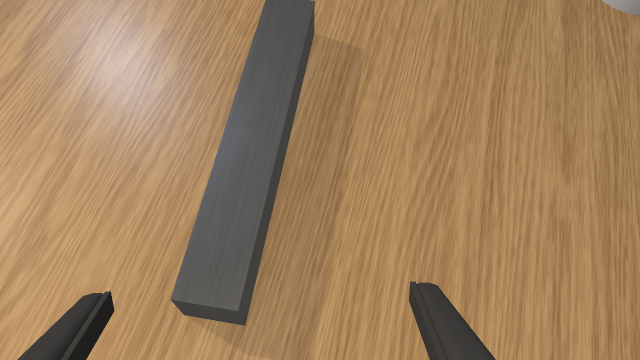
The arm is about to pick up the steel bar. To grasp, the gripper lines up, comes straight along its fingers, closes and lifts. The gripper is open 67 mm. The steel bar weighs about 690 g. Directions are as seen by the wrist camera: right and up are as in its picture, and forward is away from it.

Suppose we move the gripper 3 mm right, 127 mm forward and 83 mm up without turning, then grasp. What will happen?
It swings in the fingers, since they grip too far from its center of mass.
